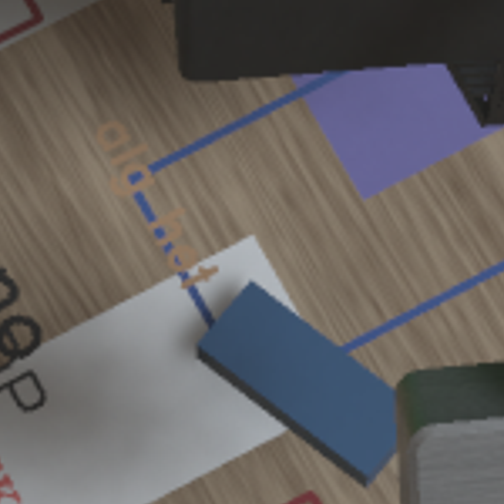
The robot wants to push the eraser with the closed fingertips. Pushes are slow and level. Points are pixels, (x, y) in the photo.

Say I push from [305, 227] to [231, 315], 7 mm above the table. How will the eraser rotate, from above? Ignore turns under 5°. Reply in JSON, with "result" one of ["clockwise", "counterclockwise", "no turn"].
{"result": "counterclockwise"}
